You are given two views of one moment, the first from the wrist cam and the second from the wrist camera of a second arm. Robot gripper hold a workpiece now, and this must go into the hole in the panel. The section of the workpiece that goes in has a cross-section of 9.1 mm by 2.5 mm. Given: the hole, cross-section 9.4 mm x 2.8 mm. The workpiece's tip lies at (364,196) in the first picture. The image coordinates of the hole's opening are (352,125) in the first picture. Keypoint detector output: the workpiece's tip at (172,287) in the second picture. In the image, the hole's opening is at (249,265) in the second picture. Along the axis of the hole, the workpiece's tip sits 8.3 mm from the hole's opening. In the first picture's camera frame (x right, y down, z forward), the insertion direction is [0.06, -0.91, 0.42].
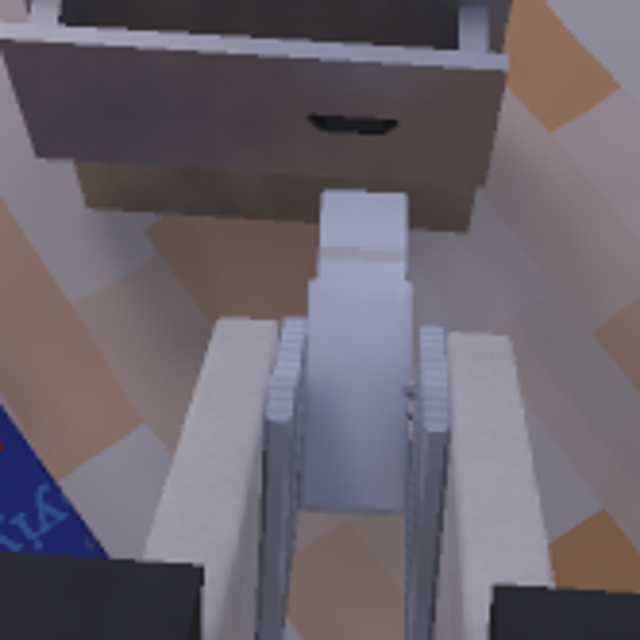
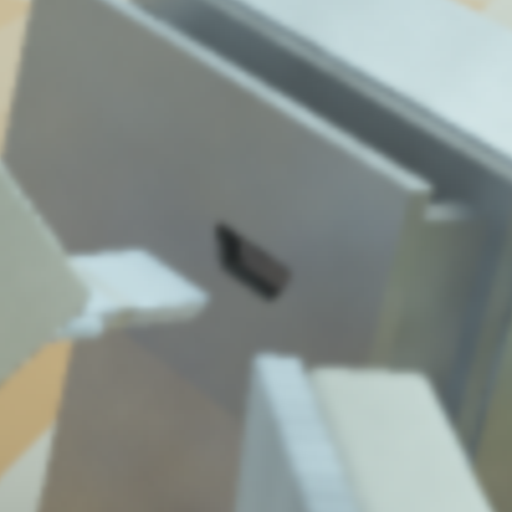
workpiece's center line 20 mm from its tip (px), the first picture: (358,373)
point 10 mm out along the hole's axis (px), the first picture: (346,206)
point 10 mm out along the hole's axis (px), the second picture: (142,271)
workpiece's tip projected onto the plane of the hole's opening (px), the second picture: (261,282)
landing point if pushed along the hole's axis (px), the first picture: (368,129)
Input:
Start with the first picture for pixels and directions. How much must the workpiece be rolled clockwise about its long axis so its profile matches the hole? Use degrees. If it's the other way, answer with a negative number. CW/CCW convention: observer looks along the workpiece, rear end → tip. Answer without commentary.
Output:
0
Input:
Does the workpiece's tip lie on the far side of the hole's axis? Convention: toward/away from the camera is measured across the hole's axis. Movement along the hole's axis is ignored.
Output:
yes
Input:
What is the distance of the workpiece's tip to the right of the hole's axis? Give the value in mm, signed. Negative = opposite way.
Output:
1.8
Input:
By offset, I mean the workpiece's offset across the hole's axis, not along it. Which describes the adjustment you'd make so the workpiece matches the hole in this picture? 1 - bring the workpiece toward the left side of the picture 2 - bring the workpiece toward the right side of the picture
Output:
1
